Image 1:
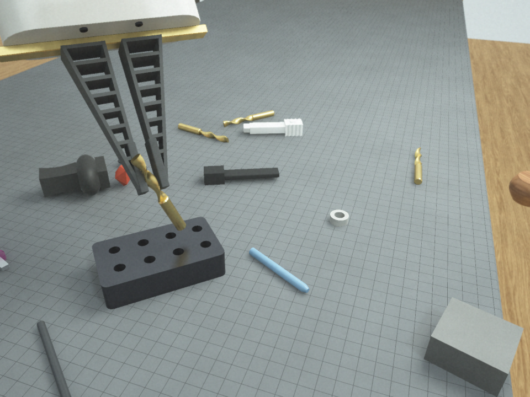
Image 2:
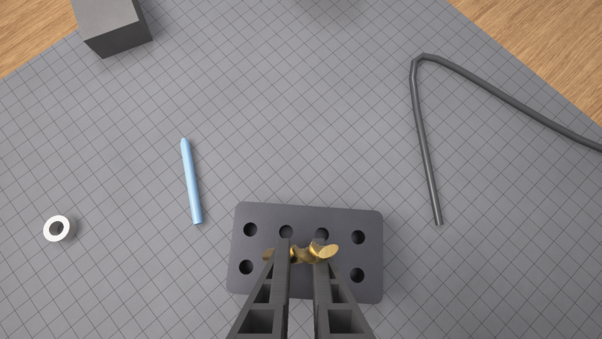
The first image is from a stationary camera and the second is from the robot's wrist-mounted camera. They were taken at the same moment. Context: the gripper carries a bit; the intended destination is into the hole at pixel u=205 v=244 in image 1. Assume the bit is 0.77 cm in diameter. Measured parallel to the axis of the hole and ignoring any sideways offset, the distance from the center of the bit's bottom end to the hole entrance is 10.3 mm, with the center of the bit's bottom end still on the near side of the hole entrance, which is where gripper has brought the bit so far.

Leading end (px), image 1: (181, 227)
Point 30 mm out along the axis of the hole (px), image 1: (203, 210)
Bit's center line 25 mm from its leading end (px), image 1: (166, 204)
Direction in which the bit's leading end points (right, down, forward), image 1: [0.28, 0.66, 0.70]
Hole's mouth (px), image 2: (250, 229)
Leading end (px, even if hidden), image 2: (269, 256)
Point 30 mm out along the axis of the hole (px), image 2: (239, 226)
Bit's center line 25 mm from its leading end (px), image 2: (284, 255)
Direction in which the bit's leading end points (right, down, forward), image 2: [-0.36, 0.28, 0.89]
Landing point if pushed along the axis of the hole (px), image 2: (270, 255)
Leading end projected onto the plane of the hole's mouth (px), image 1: (182, 238)
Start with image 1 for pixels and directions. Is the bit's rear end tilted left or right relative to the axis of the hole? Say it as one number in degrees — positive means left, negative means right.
+19
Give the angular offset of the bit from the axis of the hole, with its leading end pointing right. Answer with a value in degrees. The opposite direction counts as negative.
+19
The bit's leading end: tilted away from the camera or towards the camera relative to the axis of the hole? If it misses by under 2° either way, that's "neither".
Away
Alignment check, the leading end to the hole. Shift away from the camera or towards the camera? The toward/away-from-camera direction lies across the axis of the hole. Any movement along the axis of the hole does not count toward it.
Towards
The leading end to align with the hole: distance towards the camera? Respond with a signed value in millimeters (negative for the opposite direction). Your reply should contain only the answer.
+9.8
